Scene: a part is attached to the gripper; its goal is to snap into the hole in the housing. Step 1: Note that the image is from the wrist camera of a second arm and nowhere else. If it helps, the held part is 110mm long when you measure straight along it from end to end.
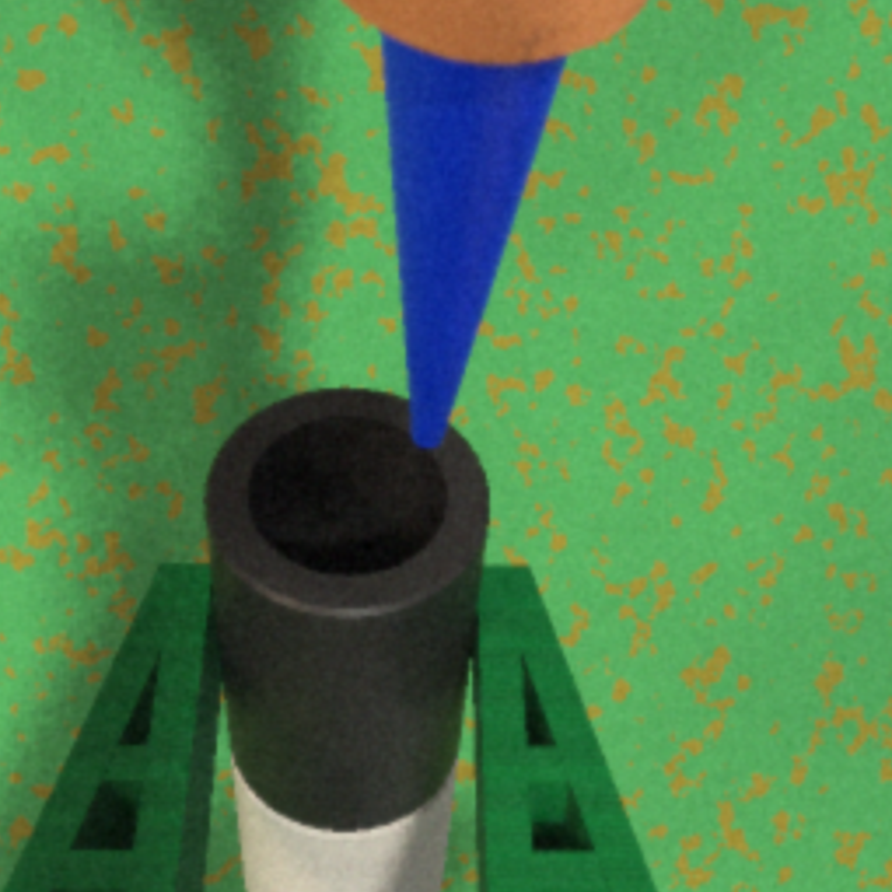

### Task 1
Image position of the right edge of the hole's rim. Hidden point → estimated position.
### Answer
(447, 498)
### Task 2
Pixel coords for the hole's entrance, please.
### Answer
(347, 493)
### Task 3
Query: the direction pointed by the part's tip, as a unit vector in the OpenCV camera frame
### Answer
[-0.08, 0.50, 0.86]
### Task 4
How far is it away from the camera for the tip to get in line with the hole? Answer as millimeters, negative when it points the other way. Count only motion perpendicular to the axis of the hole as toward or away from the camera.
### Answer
+9.6
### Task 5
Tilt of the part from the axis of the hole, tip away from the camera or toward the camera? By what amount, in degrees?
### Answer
away, 2°
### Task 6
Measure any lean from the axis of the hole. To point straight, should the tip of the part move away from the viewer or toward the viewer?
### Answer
toward
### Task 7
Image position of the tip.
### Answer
(427, 435)
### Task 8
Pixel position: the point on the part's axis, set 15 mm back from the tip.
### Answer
(448, 260)
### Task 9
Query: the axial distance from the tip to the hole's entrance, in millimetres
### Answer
18.7 mm
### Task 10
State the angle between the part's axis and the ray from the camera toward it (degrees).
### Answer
38°
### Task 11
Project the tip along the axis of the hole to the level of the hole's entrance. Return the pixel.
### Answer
(414, 607)
